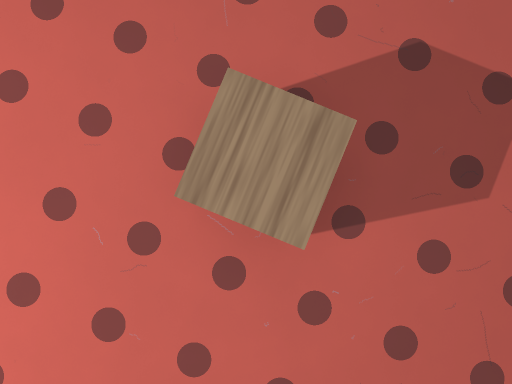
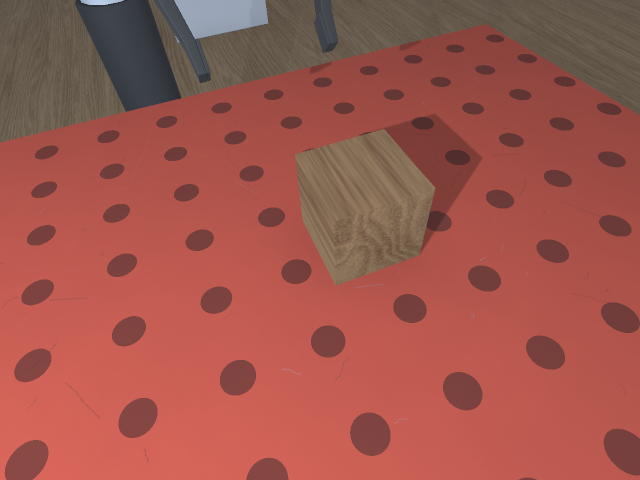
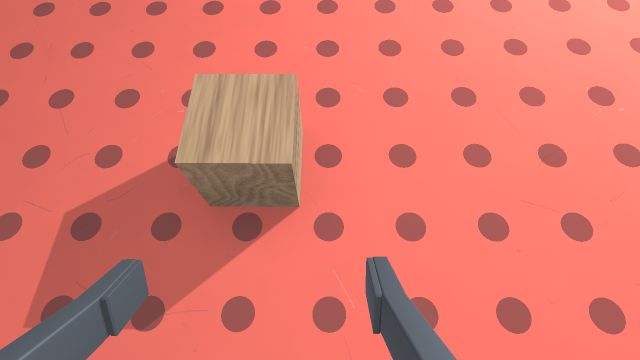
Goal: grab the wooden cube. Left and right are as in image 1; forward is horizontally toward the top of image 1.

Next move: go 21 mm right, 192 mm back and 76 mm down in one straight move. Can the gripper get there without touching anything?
No
